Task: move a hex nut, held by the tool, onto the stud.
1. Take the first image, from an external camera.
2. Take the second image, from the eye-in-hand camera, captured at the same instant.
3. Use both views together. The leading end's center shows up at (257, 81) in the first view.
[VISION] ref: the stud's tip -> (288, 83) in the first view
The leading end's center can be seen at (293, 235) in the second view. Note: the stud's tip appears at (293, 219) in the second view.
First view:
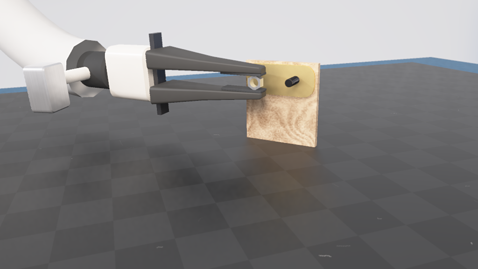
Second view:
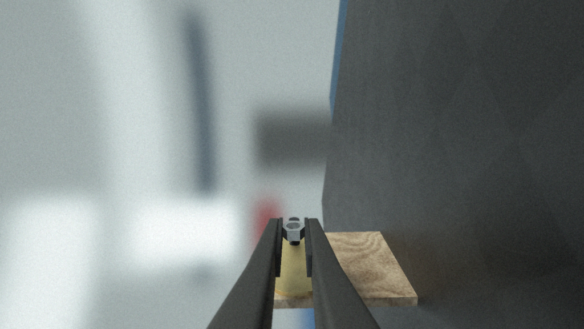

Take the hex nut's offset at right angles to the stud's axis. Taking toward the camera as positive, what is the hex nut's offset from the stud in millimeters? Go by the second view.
30.2 mm
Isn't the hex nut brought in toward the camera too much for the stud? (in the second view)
Yes
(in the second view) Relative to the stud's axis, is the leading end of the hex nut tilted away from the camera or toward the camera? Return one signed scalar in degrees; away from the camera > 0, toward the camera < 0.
1
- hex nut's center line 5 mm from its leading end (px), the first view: (254, 82)
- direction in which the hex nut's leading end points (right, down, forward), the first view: [0.49, -0.29, 0.82]
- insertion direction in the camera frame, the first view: [0.48, -0.28, 0.83]
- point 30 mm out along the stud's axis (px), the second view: (292, 178)
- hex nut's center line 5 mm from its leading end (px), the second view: (293, 228)
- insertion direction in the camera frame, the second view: [0.03, 0.97, 0.25]
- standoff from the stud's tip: 3.1 mm
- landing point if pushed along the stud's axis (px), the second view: (293, 240)
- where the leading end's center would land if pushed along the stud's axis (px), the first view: (258, 80)
